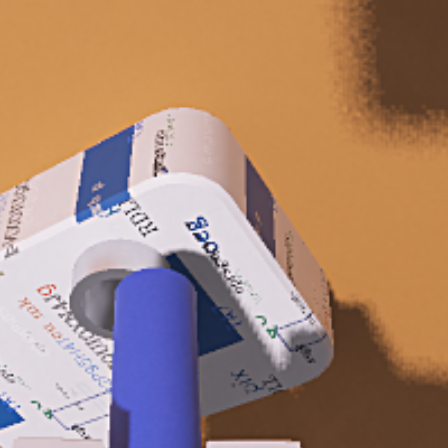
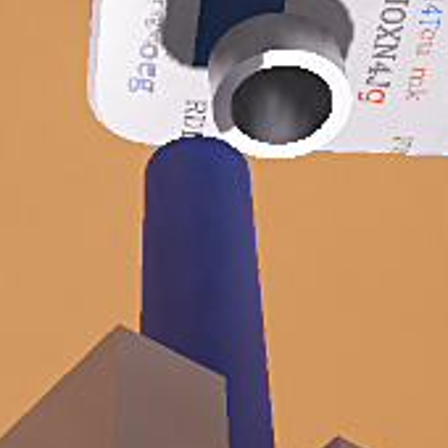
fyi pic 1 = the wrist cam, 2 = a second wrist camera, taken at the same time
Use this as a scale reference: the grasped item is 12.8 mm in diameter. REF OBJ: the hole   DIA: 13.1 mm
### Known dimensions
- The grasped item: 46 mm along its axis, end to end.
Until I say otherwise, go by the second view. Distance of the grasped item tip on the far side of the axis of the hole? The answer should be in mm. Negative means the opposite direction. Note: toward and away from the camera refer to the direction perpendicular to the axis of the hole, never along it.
2.5
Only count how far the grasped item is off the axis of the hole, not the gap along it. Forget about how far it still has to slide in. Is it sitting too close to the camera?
No
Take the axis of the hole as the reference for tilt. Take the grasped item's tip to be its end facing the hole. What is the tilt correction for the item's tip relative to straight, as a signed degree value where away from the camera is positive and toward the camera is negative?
-2°
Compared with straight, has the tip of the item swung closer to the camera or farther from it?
farther
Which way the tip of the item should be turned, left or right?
It should be turned to the left.
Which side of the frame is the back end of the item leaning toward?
Left
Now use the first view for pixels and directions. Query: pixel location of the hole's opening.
(119, 306)
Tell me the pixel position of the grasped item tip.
(155, 297)
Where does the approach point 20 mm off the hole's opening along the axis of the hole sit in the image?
(110, 396)
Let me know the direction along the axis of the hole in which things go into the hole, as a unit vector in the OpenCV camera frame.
[0.10, -0.75, 0.65]
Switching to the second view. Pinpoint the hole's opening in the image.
(281, 105)
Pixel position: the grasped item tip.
(197, 176)
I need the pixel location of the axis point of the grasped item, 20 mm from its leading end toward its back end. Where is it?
(201, 314)
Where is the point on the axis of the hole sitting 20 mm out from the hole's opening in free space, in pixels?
(304, 230)
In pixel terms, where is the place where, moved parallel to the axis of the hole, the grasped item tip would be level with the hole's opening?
(193, 132)
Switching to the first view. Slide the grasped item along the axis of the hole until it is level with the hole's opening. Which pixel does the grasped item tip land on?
(157, 265)
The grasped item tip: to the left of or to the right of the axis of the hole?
right
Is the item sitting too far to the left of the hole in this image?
No
